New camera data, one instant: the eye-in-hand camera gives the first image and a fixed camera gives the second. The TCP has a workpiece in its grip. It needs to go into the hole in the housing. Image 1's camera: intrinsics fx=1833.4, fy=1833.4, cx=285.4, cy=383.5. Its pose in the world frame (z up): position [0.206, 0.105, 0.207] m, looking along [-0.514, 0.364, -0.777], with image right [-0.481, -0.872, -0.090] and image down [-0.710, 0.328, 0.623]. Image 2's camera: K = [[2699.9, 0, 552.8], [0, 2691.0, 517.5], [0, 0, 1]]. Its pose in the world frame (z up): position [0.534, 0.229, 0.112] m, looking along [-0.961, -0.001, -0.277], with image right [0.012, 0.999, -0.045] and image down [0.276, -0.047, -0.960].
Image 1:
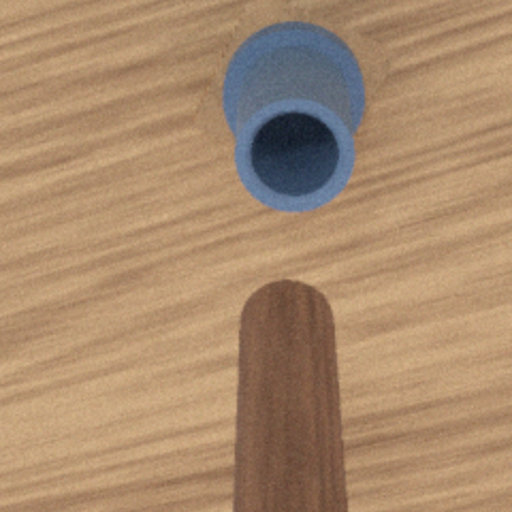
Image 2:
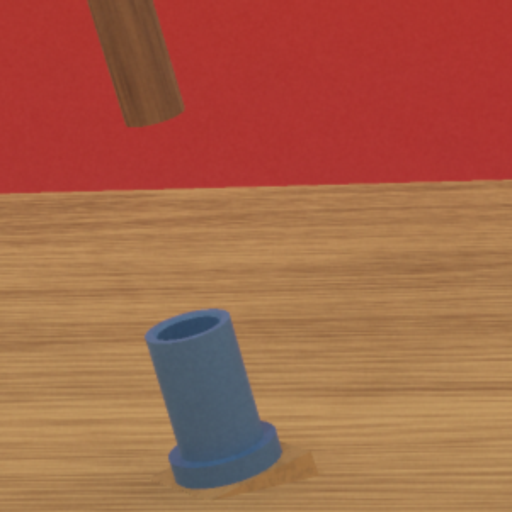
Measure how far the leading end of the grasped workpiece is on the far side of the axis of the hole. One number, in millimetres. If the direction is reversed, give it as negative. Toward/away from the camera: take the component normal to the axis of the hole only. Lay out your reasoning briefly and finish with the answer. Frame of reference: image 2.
Image 2: tip at (155, 116), hole at (187, 325)
Image 1: tip at (287, 323), hole at (294, 156)
Let g be the gap along the axis, d the offset away from image 2's camera, and s the offset to the right in image 2
s ≈ 4.4 mm
In image 2 it looks 32.5 mm out along the axis: 0.95 g + 0.3 d = 32.5
In image 1 it looks 16.7 mm out along the axis: 0.34 g + 0.74 d + 0.57 s = 16.7
Solving: g = 32.9 mm, d = 4.0 mm
Answer: 4.0

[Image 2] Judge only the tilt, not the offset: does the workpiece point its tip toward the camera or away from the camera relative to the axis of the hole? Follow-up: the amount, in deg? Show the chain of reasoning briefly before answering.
Tip at (155, 116)
10 mm back along its center line: (136, 54)
If it were straight, that would be at (137, 54)
The difference has a component of 0.1 px toward the camera
At about 1.37 px/mm, that's 0.1 / 1.37 = 0.1 mm
Its back end leans asin(0.1 / 10) = 1° that way, so its tip points away from the camera
Answer: 1 degree away

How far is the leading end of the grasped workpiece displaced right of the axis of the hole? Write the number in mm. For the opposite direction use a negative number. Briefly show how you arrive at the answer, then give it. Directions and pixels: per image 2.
Tip at (155, 116), hole at (187, 325)
Gap along the axis ≈ 32.8 mm
Pushed straight in, it lands at (211, 311)
Its miss has a component of 27.7 px right
Scale that way ≈ 6.33 px/mm
Offset = 27.7 / 6.33 = 4.4 mm
Answer: 4.4
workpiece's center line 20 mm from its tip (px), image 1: (288, 414)
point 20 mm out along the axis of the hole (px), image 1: (295, 221)
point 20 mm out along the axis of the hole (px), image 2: (152, 207)
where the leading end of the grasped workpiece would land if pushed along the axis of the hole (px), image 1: (286, 203)
